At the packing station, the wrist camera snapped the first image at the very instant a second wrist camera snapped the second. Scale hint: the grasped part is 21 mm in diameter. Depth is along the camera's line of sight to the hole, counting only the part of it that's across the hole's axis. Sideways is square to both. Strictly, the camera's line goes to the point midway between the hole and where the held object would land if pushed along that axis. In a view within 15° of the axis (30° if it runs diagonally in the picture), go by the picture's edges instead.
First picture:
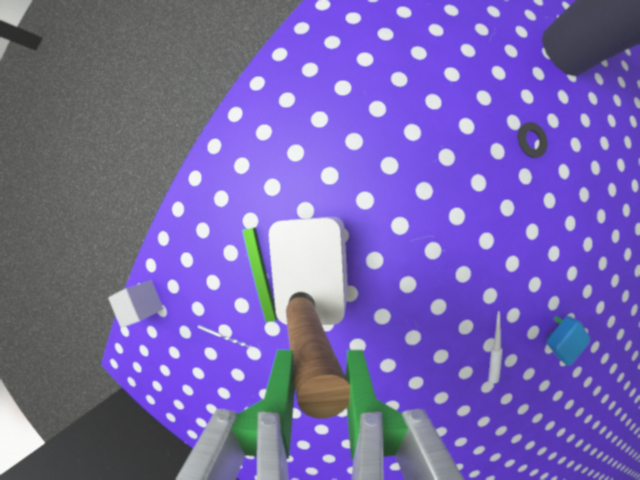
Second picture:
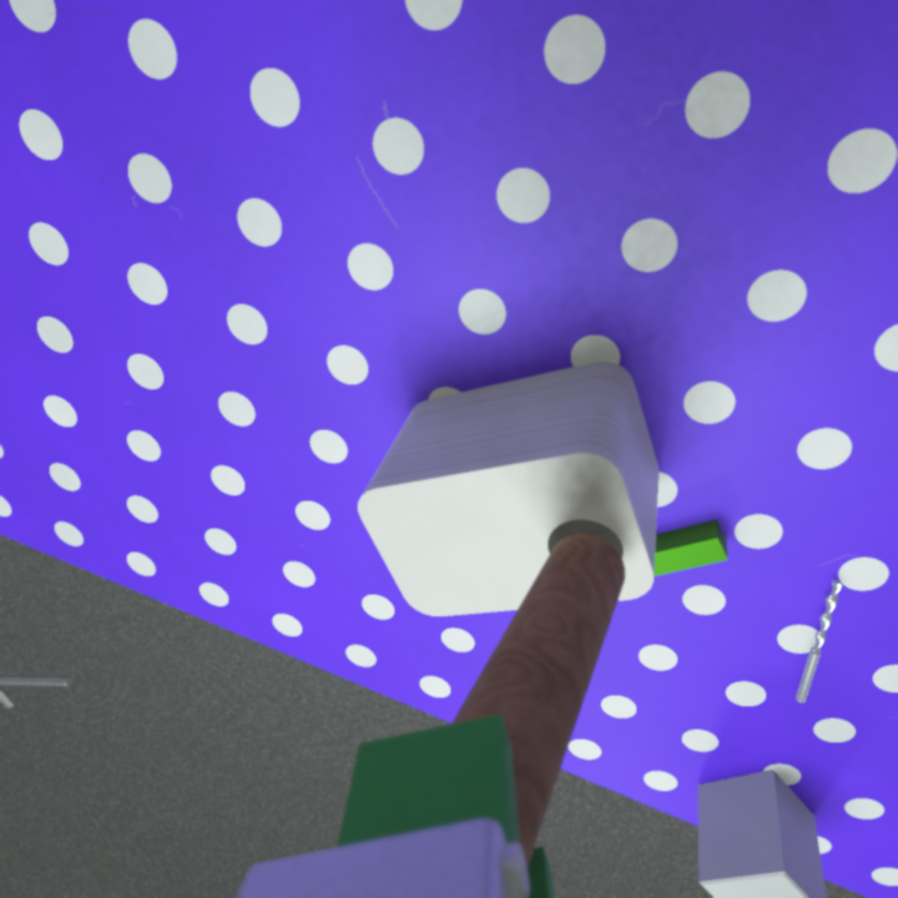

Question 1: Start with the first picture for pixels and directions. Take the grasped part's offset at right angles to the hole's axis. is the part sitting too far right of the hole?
yes
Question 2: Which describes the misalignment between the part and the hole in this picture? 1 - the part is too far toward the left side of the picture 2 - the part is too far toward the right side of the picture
2
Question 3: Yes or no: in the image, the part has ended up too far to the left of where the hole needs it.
No
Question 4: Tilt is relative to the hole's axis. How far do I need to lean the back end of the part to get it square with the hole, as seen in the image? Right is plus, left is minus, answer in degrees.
-13°
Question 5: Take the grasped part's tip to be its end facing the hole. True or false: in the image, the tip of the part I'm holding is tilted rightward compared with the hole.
False
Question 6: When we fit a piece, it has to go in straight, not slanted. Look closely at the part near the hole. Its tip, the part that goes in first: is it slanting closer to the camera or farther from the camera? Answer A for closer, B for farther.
B
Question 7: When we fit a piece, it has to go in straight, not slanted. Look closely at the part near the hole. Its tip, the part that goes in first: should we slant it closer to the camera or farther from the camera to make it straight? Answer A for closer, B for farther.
A
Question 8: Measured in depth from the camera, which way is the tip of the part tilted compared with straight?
Away from the camera
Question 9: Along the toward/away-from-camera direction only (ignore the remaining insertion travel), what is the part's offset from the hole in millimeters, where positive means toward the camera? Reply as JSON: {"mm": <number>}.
{"mm": -1.0}
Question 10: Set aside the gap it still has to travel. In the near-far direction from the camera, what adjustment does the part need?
Move it nearer the camera.
